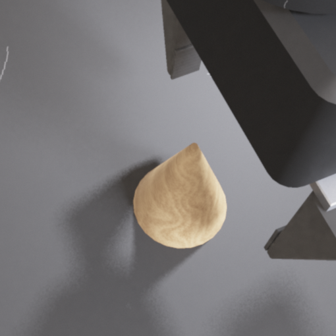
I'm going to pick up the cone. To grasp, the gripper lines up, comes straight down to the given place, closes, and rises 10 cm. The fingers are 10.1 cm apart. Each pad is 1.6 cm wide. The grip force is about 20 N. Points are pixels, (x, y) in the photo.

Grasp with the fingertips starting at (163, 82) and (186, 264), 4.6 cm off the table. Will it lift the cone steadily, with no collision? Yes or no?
Yes
